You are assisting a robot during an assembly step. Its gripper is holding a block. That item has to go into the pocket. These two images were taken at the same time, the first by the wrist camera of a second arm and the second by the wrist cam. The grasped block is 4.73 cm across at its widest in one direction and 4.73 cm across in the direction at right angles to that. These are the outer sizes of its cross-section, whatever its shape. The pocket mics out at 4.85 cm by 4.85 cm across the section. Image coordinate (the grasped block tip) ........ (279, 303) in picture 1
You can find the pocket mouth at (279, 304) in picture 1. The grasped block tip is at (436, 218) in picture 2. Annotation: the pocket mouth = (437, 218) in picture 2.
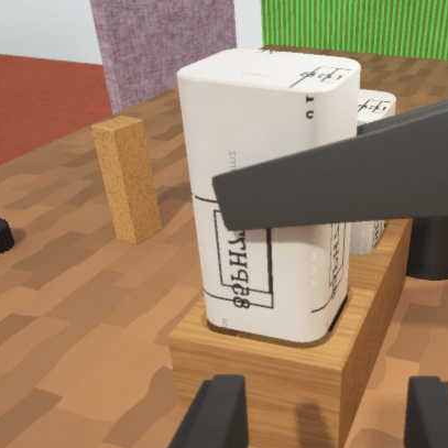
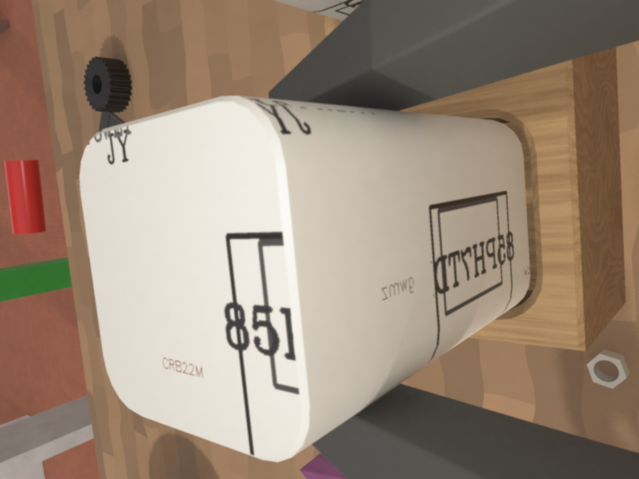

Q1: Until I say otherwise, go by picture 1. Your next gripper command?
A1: It's lined up and straight, so guide it straight in.
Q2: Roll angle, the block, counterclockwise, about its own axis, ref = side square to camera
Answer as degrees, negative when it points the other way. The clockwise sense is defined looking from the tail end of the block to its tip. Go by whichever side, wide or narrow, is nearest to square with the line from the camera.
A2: -21
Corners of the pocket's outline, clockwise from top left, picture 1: (246, 267), (353, 285), (320, 349), (196, 325)
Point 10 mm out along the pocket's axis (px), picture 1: (278, 282)
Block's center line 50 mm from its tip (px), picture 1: (276, 177)
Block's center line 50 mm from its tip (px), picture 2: (317, 246)
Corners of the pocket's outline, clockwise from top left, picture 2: (355, 138), (525, 110), (536, 315), (369, 301)
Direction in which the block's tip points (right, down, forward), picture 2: [0.63, -0.14, 0.77]
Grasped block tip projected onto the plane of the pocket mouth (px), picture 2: (437, 218)
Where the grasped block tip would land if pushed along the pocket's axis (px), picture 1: (279, 304)
